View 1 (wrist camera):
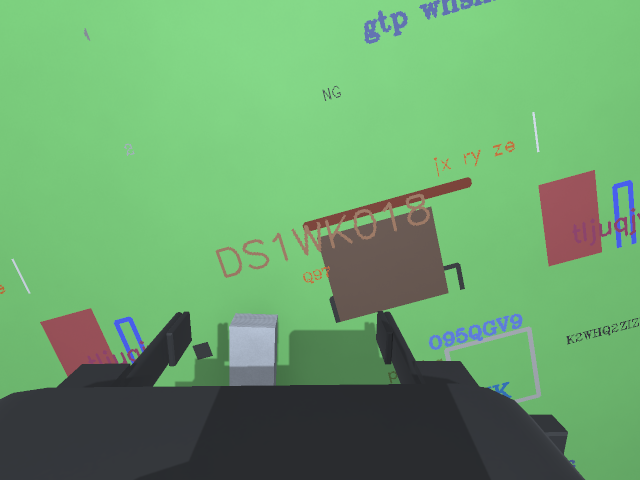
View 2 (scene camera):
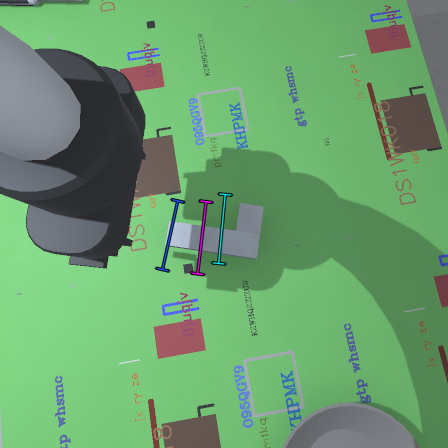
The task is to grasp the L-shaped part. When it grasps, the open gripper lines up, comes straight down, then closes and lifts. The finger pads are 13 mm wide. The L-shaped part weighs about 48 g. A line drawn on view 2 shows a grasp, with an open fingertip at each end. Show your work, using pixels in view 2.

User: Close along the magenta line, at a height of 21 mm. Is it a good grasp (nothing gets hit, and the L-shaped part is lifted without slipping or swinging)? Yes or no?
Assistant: Open fingertips: (197, 273) and (206, 201)
Way in: clear.
Between the pads: nothing. They close 4 mm short of it.
Answer: No
